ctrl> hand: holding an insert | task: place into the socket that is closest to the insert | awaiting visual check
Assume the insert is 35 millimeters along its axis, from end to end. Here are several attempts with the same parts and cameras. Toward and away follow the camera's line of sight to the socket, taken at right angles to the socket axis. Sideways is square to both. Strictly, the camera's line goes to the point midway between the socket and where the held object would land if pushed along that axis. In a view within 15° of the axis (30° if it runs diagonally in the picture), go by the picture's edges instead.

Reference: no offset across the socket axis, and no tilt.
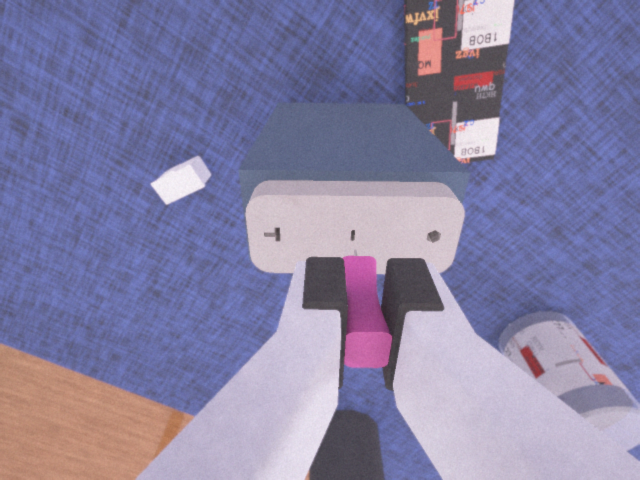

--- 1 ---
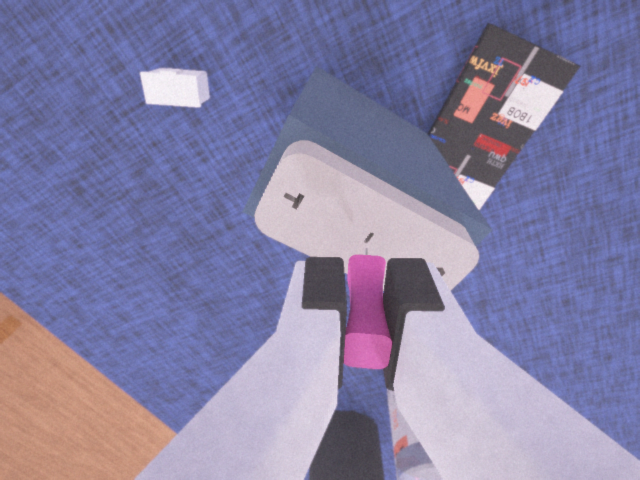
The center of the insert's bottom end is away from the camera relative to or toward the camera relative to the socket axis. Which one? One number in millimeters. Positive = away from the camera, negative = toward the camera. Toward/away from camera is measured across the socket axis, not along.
1.7
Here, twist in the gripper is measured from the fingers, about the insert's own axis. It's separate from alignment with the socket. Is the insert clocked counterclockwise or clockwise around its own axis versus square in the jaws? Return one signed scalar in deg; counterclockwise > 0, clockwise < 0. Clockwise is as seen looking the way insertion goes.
0
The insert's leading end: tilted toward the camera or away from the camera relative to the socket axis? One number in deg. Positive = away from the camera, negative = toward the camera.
-1
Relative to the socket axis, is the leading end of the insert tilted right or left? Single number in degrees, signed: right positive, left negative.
3
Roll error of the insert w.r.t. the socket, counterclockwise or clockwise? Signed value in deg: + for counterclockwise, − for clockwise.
28
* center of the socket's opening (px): (368, 237)
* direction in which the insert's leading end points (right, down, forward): [0.11, -0.55, 0.83]

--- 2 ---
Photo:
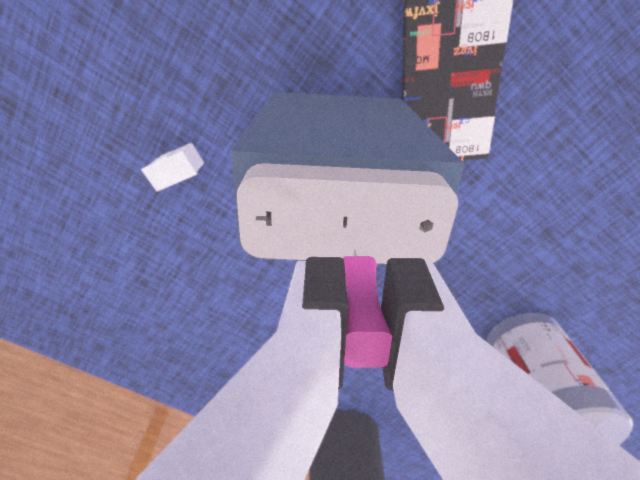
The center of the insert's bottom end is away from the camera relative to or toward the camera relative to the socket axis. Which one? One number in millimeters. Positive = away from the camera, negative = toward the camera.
4.6
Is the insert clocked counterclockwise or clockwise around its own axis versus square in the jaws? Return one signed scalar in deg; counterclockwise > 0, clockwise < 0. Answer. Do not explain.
0
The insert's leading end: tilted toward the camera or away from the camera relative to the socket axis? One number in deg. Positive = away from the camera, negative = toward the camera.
0
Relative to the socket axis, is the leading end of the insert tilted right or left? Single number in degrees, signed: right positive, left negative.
0
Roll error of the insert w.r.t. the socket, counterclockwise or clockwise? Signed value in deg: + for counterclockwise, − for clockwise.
2
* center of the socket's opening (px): (345, 222)
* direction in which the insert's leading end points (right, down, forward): [0.01, -0.52, 0.85]

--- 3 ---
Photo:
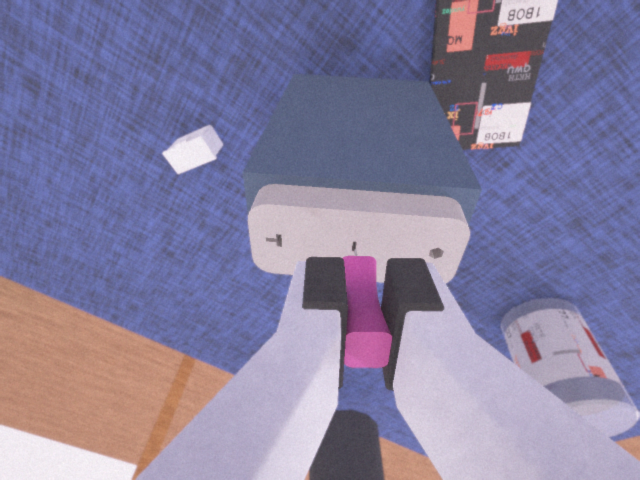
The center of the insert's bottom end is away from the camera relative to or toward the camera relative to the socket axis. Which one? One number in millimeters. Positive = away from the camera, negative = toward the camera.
-3.8
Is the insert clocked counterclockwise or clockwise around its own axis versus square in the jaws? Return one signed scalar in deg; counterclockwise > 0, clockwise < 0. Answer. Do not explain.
0
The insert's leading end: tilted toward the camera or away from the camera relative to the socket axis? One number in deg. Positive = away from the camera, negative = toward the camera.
8
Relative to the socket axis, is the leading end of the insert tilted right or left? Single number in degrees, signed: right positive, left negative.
-5
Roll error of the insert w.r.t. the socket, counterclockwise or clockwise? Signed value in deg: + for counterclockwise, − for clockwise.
2
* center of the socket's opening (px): (354, 246)
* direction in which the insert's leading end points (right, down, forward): [0.01, -0.53, 0.85]

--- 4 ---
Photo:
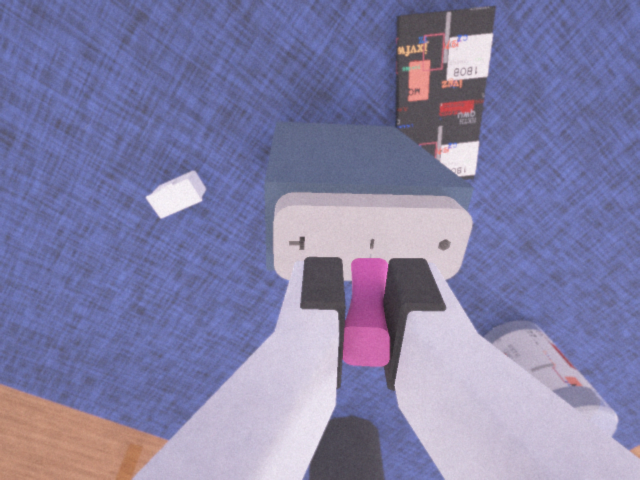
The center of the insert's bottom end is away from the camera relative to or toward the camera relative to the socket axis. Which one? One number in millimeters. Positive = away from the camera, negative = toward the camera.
-5.8
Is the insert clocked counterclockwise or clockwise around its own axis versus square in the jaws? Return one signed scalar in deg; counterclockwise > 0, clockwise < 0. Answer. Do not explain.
6
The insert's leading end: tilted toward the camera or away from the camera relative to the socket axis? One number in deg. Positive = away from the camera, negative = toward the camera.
6
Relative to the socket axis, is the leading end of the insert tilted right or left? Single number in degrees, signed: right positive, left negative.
12
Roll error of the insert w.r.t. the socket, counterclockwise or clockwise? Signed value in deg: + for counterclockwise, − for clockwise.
8
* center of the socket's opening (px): (372, 244)
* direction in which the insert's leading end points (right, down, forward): [0.16, -0.47, 0.87]

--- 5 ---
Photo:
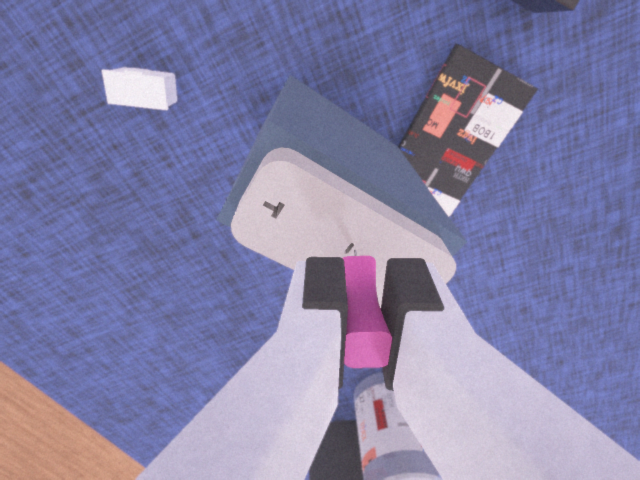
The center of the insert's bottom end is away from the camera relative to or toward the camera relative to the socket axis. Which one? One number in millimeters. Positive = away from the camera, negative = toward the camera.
1.2
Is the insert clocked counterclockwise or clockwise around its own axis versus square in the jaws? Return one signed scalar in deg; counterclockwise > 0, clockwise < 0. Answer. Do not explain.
3
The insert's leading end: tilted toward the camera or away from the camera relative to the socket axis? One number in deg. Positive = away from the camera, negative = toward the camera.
0
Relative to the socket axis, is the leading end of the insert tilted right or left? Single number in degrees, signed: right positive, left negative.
2
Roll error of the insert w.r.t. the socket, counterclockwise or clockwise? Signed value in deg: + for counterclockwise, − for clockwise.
35
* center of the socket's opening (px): (349, 248)
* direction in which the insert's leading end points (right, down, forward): [0.01, -0.53, 0.85]

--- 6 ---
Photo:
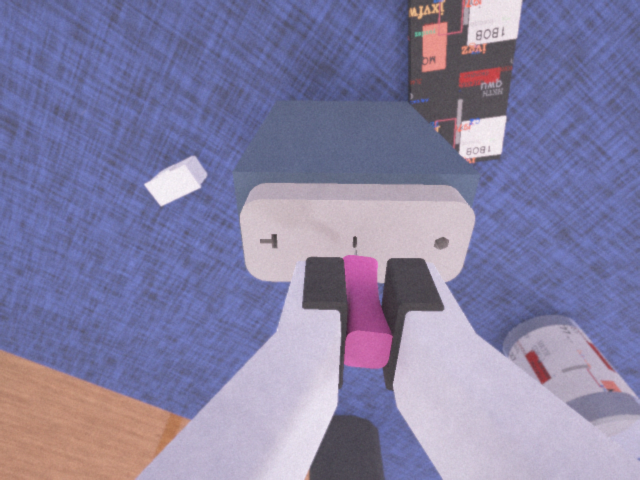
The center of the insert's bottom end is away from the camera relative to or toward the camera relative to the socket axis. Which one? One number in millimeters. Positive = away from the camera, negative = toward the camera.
2.0
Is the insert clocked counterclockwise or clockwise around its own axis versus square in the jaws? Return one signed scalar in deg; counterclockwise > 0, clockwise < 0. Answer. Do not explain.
-8
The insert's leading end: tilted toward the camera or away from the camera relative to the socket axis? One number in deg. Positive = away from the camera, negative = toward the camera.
0
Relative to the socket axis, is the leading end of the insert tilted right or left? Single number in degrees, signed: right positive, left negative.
0
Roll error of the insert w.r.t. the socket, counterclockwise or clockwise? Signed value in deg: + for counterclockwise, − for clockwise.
-8
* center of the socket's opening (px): (354, 242)
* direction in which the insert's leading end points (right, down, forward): [0.01, -0.53, 0.85]

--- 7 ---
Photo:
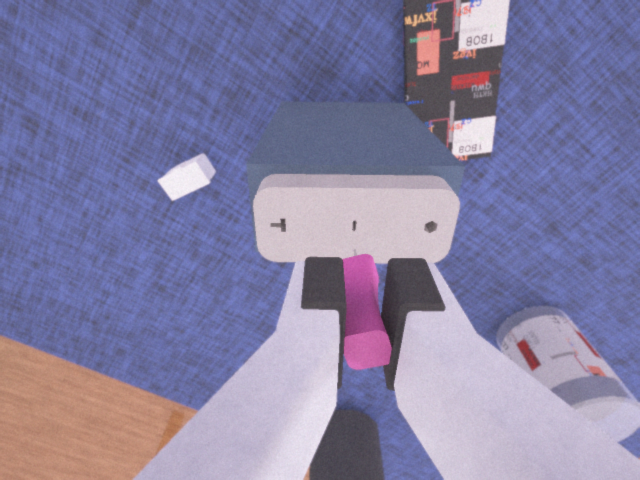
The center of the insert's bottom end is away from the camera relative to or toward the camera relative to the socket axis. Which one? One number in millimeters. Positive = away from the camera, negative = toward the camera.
-0.9
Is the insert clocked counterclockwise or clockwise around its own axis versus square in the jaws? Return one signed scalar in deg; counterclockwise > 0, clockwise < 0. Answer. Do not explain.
17
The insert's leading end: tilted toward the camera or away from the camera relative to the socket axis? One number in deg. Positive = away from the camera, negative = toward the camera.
0
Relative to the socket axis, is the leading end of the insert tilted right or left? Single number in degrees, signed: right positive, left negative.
0
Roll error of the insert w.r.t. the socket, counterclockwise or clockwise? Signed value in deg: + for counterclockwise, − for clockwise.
17
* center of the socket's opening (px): (354, 226)
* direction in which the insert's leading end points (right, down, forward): [0.02, -0.53, 0.85]
